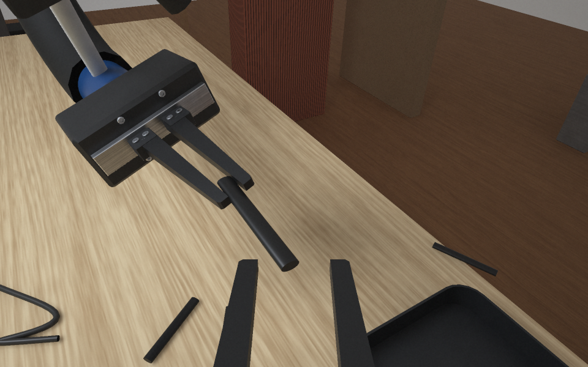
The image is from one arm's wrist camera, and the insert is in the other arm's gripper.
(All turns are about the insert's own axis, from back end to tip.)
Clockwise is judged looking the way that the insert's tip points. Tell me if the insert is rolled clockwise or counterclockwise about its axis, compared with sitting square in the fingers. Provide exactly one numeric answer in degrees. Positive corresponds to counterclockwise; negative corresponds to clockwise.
19.5
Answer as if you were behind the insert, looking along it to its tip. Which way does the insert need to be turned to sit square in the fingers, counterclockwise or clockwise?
Clockwise
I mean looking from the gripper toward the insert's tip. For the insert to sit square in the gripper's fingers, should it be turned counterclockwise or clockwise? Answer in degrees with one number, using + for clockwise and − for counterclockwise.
19.5
